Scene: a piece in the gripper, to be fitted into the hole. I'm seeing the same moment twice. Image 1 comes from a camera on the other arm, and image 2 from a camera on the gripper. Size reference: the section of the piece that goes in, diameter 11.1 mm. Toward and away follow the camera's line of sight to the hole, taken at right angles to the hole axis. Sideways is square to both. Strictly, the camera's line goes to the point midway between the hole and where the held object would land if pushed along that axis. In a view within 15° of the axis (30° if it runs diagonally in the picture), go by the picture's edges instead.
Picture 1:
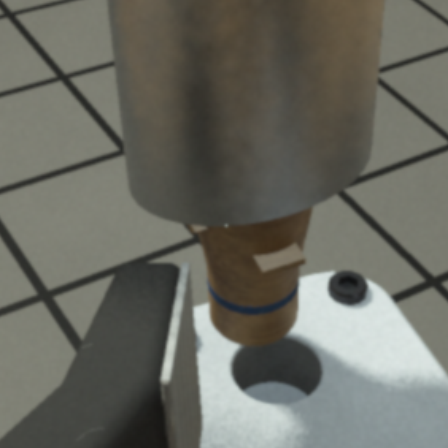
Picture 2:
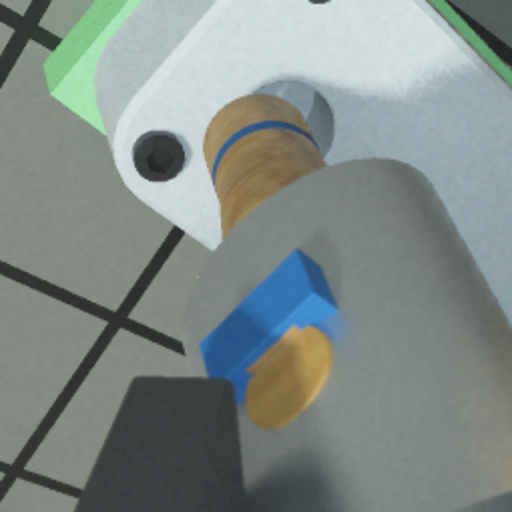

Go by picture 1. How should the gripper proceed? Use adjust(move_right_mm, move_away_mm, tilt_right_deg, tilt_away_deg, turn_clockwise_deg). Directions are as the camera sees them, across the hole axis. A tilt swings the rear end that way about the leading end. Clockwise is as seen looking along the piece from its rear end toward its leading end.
adjust(3.4, -3.6, 2, 3, 0)
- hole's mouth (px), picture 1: (277, 368)
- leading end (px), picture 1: (253, 314)
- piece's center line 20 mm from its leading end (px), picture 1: (252, 195)
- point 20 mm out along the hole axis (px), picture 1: (285, 250)
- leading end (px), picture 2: (255, 141)
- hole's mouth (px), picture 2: (284, 134)
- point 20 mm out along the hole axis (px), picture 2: (333, 225)
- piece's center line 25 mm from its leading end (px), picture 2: (311, 282)
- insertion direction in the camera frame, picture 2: [-0.31, -0.64, 0.71]
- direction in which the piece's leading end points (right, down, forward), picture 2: [-0.28, -0.68, 0.67]
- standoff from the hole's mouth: 5.8 mm
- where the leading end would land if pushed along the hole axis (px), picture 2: (243, 117)
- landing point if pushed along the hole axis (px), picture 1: (252, 345)
